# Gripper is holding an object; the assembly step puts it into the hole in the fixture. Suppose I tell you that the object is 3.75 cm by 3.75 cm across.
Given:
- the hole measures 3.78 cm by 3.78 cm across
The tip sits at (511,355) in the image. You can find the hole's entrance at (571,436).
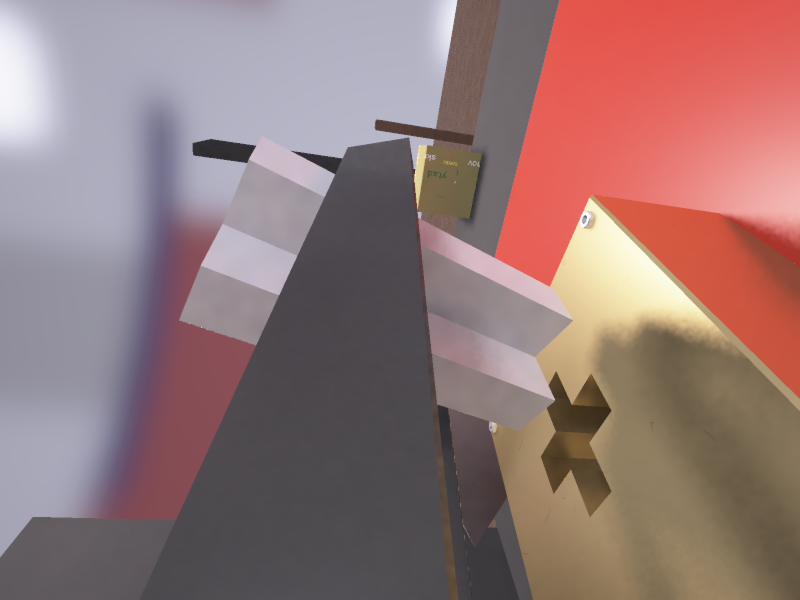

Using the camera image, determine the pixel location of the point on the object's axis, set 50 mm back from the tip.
(332,280)
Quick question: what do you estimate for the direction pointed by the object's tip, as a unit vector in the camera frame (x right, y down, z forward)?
[0.84, 0.37, 0.39]
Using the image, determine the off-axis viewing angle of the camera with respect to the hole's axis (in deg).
60°
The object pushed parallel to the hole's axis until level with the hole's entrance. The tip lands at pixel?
(591,361)
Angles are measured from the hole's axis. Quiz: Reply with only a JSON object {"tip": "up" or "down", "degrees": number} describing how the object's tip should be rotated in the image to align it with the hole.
{"tip": "up", "degrees": 12}
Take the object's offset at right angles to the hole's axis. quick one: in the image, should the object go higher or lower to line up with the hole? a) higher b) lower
b
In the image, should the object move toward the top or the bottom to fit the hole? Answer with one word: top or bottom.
bottom
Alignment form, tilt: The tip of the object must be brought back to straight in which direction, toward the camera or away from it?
The tip must be brought back 19° toward the camera.
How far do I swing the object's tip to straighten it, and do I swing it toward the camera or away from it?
19°, toward the camera
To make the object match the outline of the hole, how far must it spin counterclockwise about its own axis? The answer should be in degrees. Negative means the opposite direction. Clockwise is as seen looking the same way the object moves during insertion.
0
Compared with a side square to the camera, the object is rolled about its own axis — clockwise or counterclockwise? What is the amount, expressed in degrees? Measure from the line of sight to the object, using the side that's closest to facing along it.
Clockwise, 33°
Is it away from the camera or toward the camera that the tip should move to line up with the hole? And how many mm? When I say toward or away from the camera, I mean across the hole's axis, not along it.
Away, 10 mm
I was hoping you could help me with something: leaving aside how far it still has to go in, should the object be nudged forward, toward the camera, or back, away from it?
back
